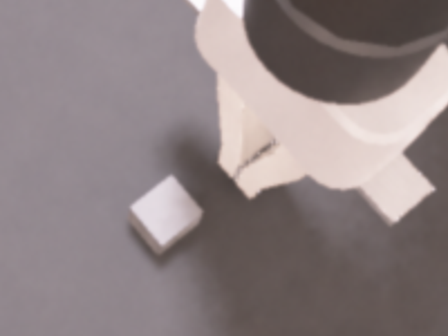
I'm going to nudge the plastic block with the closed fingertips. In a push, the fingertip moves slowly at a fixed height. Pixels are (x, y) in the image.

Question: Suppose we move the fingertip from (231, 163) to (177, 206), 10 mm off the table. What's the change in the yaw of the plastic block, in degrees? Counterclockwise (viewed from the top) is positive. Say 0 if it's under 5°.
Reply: 0
